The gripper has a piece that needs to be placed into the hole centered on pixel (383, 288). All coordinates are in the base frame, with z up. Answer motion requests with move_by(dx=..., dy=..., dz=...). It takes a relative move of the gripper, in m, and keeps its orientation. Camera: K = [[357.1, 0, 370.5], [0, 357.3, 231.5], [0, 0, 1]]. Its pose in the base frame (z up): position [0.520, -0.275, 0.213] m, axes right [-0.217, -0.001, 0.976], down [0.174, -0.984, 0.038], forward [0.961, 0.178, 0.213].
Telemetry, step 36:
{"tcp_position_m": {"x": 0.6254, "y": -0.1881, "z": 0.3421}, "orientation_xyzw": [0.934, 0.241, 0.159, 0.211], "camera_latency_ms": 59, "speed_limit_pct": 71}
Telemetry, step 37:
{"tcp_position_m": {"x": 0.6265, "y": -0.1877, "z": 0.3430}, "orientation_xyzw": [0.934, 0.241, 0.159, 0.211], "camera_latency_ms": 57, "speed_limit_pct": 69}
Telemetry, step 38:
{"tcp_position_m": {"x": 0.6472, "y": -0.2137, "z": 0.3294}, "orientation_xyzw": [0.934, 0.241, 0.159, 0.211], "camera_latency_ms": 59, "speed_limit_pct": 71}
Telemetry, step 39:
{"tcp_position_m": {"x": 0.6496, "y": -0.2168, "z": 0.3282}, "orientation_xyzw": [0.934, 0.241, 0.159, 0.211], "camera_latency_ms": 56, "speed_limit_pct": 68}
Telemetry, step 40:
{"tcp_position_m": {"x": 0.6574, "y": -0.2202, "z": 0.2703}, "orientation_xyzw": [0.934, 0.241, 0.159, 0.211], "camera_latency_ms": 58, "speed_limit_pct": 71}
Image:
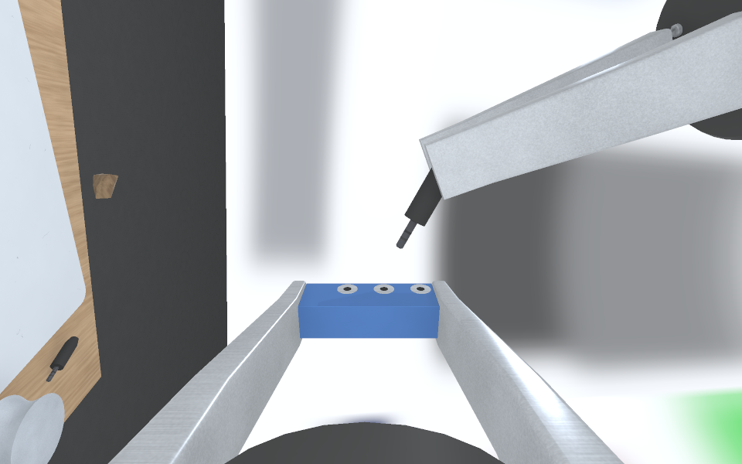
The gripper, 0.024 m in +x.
move_by(dx=0.0240, dy=0.0000, dz=0.0000)
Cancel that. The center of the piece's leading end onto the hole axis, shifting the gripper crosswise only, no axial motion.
move_by(dx=0.0018, dy=0.0002, dz=-0.0062)
